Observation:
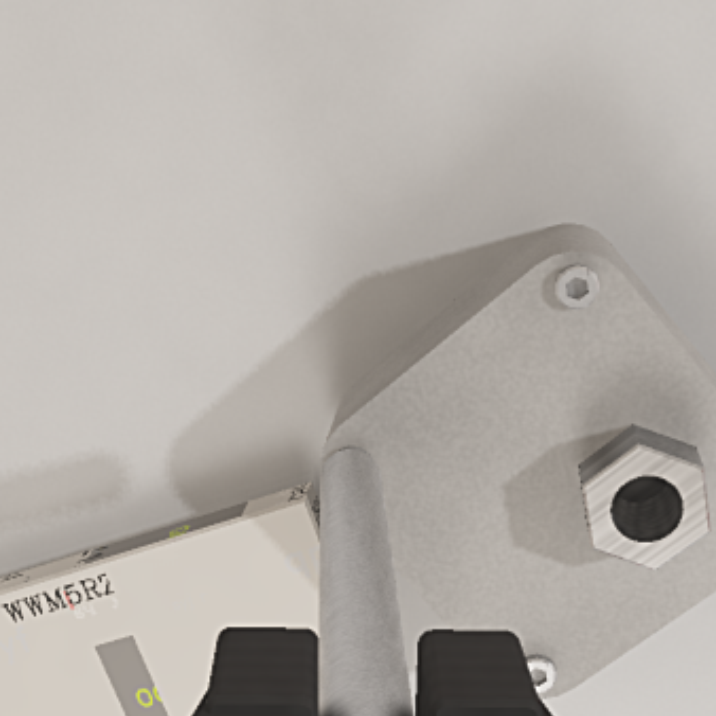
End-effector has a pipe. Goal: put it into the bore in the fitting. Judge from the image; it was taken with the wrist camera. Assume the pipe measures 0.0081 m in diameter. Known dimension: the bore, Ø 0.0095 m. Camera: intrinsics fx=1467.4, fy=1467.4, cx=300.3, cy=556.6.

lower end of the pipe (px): (350, 478)
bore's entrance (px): (646, 509)
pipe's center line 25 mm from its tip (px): (354, 537)
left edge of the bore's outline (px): (610, 509)
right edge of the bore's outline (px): (683, 509)
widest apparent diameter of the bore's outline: 74 px
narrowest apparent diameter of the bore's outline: 66 px
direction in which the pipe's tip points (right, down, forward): [0.01, -0.32, 0.95]
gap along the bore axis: 3.7 mm
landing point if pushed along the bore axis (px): (353, 469)
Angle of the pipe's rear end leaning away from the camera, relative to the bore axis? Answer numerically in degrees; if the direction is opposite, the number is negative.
-3.4
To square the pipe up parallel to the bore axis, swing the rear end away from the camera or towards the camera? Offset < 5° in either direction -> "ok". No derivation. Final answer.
ok
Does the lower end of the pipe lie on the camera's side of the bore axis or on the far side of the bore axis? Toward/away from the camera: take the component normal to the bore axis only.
camera's side
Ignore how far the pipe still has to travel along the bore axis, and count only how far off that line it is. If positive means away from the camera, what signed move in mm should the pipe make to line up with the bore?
+5.9 mm
